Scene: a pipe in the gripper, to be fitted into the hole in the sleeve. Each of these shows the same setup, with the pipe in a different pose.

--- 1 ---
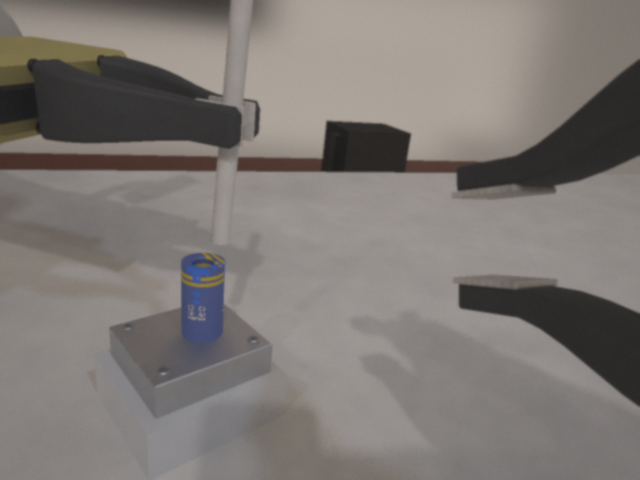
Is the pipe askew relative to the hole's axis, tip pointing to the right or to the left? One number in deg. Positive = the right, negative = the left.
-3
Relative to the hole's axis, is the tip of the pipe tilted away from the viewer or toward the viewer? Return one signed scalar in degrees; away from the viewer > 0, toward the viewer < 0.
-1
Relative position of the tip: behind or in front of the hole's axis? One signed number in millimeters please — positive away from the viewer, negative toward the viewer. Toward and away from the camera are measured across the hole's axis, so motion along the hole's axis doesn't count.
+6.2

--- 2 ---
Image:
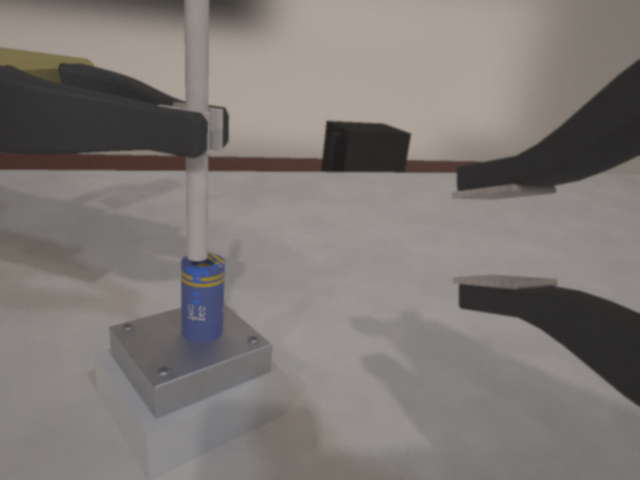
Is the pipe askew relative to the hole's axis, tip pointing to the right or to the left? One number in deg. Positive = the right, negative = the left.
+1
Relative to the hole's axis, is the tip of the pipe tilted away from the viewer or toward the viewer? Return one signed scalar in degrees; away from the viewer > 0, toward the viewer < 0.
+1
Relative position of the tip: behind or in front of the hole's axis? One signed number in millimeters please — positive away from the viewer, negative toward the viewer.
-4.5

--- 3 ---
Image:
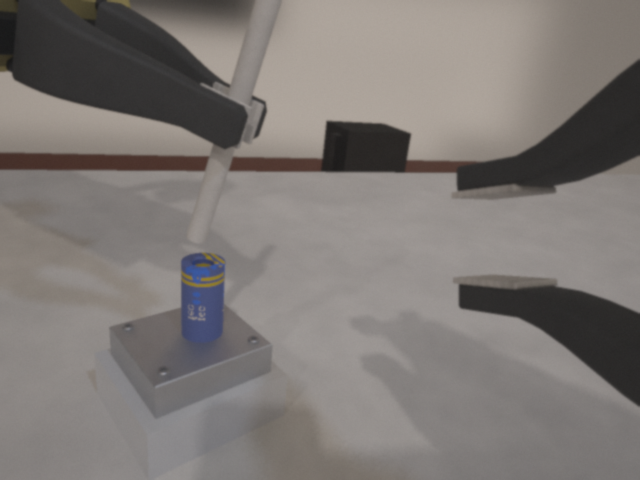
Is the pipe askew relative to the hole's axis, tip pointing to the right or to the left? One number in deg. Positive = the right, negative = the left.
-14
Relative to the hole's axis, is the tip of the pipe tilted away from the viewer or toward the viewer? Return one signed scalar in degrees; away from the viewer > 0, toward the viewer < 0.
+9
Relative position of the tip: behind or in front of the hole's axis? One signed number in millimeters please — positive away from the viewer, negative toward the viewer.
-4.3

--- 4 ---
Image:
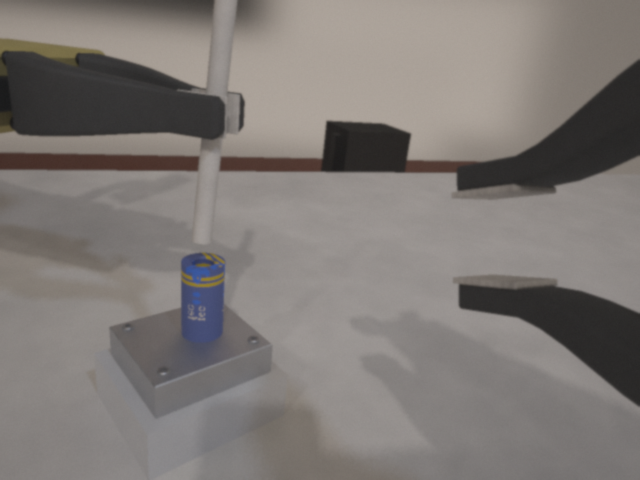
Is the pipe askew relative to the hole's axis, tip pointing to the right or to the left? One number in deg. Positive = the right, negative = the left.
-5
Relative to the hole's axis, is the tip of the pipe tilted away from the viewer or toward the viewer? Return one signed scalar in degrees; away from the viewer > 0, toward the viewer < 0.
-7
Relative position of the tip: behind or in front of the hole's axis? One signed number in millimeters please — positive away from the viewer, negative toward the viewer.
-1.5

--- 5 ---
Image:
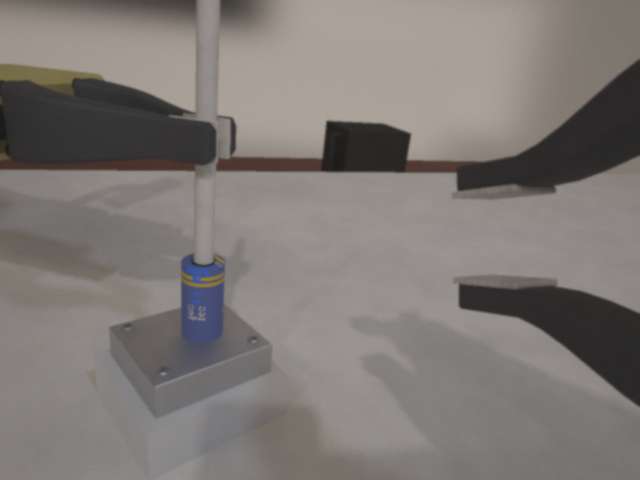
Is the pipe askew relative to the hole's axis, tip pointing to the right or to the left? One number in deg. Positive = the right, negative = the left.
0
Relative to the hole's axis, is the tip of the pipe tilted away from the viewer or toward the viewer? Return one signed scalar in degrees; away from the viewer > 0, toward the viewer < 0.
0
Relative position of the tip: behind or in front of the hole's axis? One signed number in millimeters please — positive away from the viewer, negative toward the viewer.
+0.4

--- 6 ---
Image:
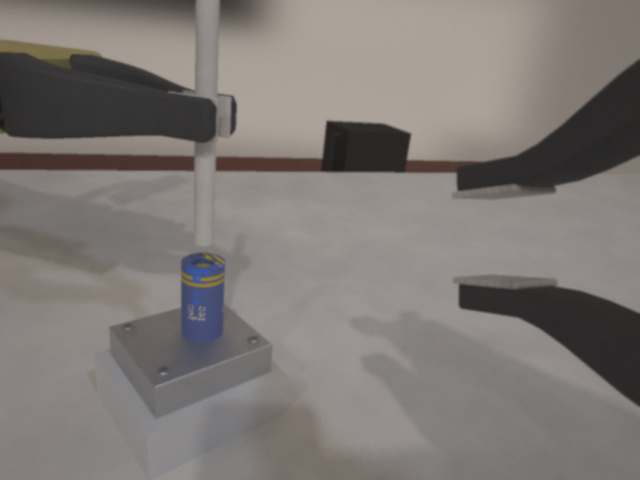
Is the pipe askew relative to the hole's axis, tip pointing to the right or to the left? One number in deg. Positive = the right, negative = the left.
0
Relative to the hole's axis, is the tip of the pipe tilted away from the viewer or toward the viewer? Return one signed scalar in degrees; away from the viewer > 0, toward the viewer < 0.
0
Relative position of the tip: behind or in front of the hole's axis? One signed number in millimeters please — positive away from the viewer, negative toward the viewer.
0.0

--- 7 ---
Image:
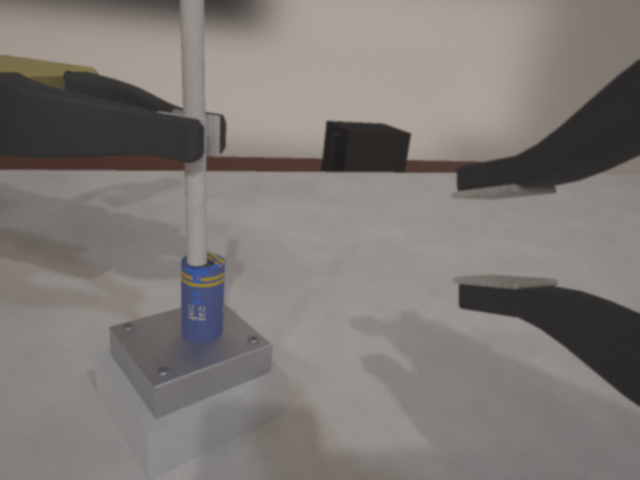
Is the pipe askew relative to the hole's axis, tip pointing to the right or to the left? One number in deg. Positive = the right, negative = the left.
+2
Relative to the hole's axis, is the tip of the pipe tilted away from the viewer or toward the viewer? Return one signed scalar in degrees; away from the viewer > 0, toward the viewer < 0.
-1
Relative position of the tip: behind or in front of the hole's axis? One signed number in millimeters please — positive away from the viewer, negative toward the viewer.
-2.7

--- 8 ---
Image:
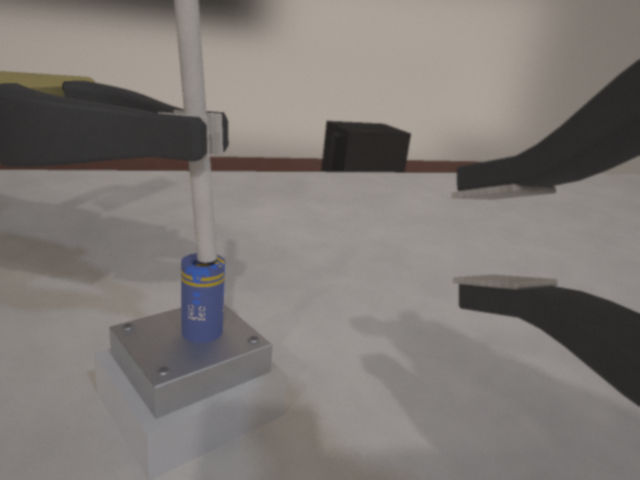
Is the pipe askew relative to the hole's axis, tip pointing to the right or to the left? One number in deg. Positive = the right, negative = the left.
+5
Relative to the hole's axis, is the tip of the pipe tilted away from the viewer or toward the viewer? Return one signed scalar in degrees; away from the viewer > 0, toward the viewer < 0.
+1
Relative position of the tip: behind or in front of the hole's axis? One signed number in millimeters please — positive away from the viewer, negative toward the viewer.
-0.8
